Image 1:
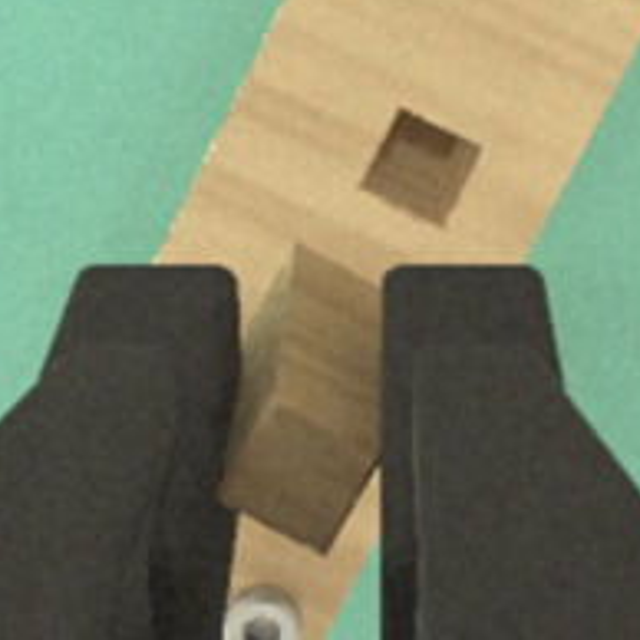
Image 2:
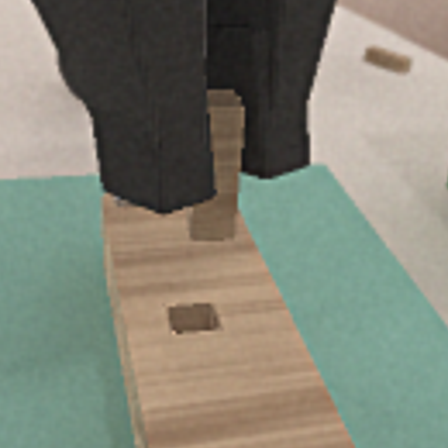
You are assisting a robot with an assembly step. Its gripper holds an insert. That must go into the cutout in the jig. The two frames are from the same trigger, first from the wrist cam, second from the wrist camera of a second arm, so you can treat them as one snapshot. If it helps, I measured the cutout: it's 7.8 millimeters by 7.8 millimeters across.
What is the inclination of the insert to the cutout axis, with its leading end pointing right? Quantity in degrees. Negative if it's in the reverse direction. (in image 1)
-1
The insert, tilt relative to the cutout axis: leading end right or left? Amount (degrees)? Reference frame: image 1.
left, 1°
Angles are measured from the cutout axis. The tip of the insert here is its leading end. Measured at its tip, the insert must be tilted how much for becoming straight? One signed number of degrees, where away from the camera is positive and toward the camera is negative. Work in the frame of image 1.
-3°
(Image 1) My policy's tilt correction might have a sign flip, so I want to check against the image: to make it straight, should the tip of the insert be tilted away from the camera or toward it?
The tip should be tilted toward the camera.
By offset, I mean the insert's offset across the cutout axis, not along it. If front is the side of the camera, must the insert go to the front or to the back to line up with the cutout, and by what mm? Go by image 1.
To the front, 7 mm.
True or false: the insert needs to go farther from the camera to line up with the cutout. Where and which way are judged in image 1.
False
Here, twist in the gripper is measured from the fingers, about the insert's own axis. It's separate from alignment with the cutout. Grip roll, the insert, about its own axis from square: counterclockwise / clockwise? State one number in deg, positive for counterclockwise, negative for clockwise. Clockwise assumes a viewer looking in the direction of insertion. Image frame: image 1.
-30
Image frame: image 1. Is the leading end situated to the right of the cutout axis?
no
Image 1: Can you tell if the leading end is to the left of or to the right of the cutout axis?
left
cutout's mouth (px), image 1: (421, 169)
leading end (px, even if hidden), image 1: (315, 303)
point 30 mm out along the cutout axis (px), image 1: (431, 346)
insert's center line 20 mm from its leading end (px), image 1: (303, 439)
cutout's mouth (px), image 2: (193, 316)
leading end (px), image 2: (209, 230)
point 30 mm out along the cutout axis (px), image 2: (198, 150)
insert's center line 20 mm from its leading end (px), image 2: (215, 123)
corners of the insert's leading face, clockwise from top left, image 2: (188, 220), (225, 219), (231, 240), (193, 241)
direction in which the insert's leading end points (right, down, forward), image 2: [-0.09, 0.83, 0.56]
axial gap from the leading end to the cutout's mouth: 11 mm
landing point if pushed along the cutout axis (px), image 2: (207, 282)
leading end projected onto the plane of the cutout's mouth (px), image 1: (323, 245)
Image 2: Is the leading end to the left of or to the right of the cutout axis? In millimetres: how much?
right, 2 mm
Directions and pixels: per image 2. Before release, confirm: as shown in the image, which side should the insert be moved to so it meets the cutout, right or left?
Left
